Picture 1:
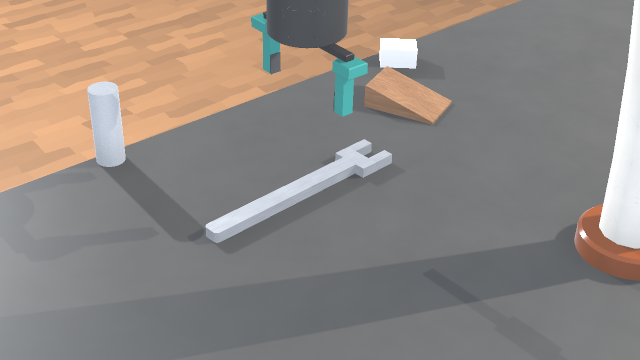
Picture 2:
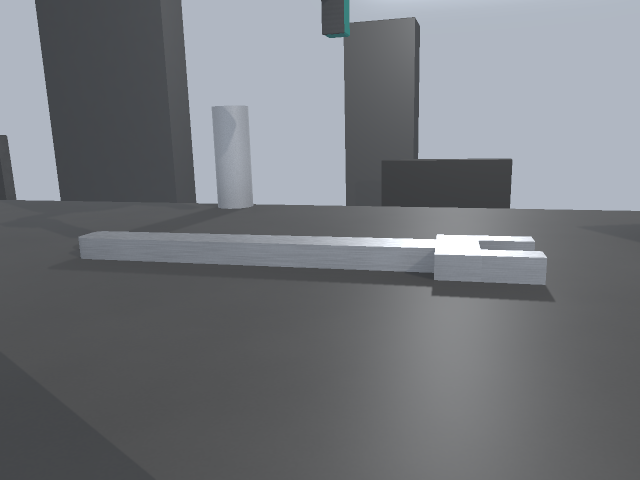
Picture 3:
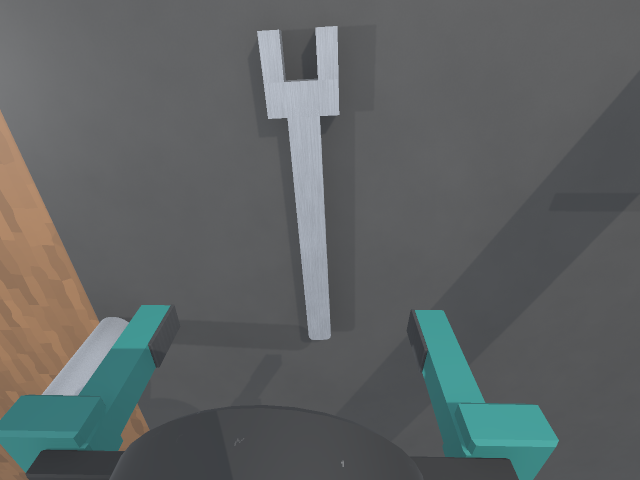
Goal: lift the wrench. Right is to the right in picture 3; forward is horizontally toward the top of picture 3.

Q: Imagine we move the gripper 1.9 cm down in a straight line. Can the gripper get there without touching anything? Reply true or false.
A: true
